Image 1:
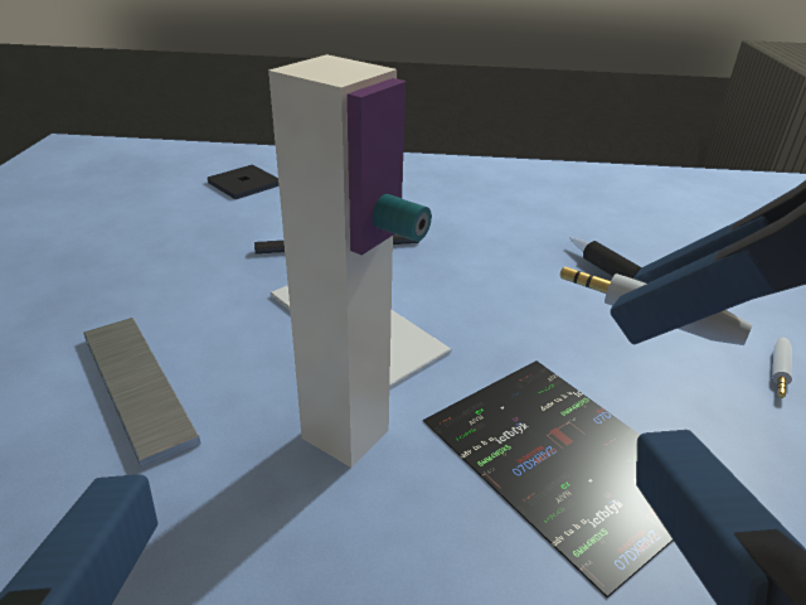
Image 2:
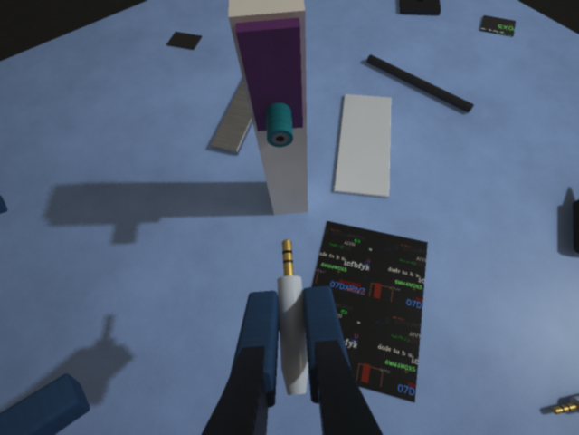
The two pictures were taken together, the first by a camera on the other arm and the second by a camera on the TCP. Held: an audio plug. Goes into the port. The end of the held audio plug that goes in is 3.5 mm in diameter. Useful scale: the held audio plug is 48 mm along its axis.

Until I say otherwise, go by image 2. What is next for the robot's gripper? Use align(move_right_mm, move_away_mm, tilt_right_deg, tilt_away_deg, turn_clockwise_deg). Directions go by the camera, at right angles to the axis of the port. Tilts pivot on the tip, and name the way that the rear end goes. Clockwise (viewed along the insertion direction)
align(0.0, 0.1, 0, 0, 0)
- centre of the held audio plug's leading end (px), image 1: (561, 272)
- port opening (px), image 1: (421, 224)
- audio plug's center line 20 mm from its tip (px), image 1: (633, 296)
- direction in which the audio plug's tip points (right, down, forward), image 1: [-0.82, -0.34, 0.46]
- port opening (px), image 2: (280, 138)
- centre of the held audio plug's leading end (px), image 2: (286, 240)
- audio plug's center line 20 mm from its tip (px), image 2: (290, 297)
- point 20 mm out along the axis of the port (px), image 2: (282, 178)
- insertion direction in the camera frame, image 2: [-0.07, -0.89, 0.45]
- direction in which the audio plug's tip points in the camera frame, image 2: [-0.07, -0.89, 0.45]
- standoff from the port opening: 46.3 mm
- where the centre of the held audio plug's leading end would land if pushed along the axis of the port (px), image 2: (280, 138)
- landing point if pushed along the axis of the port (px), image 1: (421, 224)
